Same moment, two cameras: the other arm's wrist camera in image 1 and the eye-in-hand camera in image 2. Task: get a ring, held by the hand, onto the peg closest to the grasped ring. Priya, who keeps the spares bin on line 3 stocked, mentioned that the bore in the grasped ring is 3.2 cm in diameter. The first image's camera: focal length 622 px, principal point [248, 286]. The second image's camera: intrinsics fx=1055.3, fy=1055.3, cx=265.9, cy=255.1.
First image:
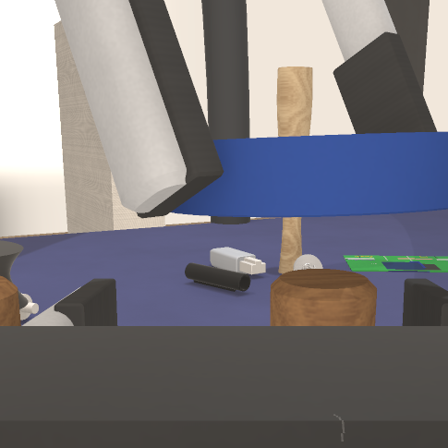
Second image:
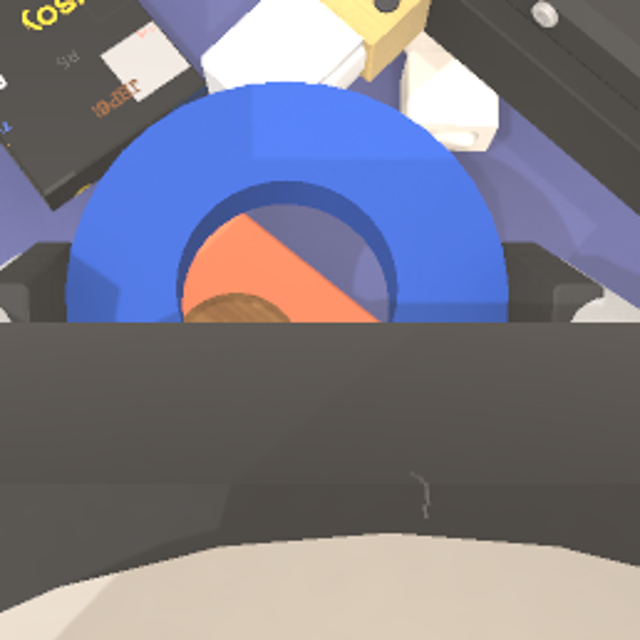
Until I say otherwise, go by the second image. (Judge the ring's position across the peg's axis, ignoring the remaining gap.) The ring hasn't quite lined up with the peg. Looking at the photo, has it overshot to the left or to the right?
It has overshot to the right.
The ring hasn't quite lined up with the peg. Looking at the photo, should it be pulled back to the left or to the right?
It should be pulled back to the left.
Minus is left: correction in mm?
-8.3 mm
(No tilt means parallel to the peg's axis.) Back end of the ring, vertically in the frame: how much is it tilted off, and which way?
3°, down
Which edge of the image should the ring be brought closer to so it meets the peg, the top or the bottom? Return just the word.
bottom
